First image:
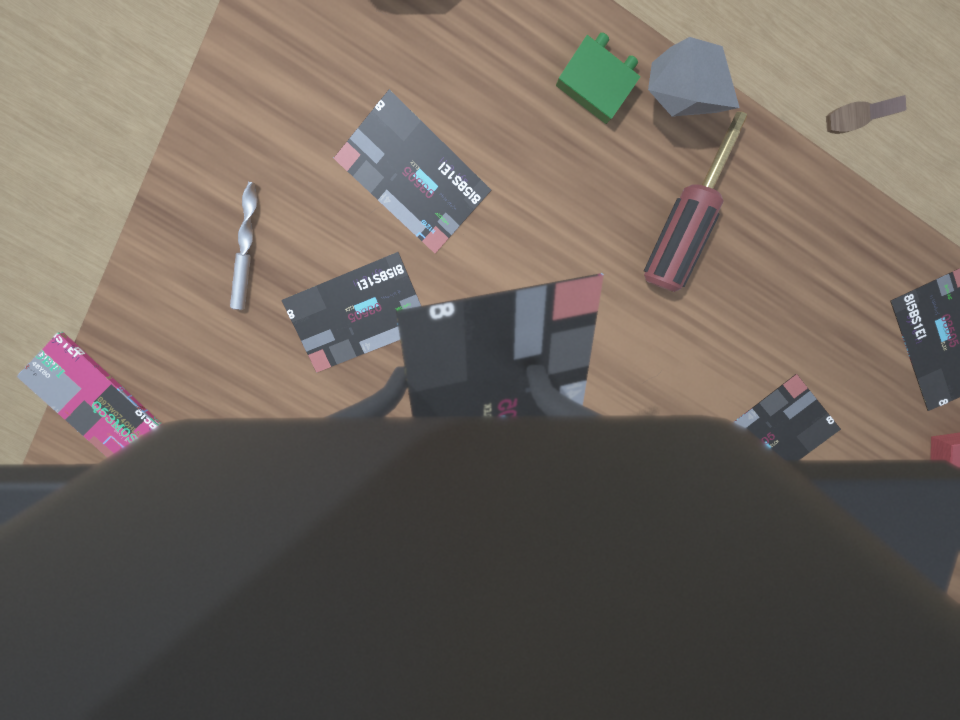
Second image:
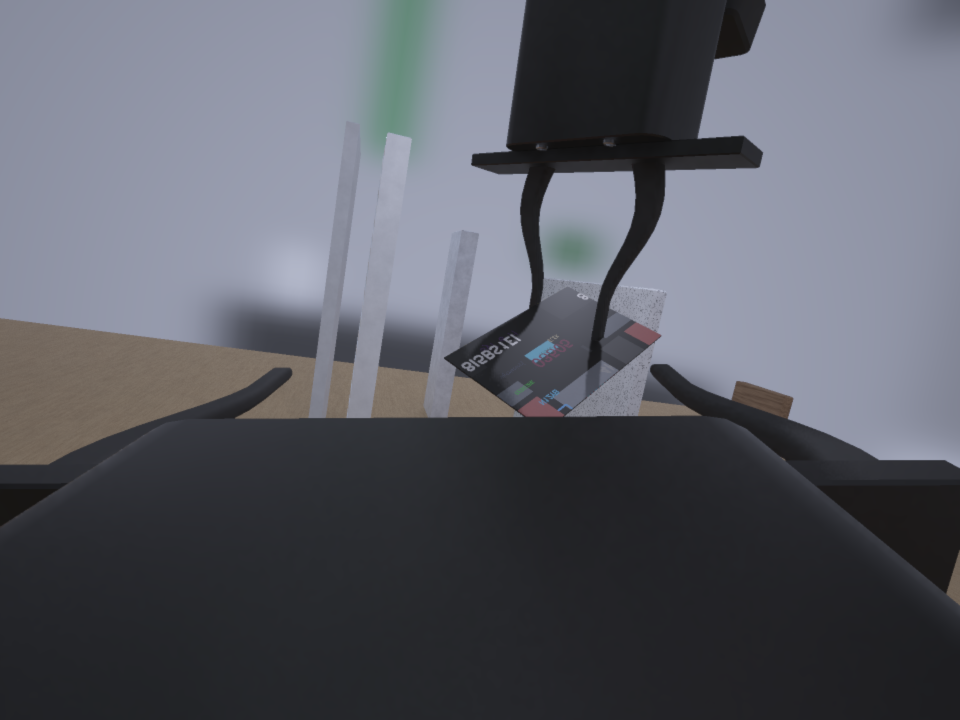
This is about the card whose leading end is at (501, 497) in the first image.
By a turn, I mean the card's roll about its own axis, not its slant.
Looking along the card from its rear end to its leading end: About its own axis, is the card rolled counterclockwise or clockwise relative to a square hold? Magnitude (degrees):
Counterclockwise, 18 deg
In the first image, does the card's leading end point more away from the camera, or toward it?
Away
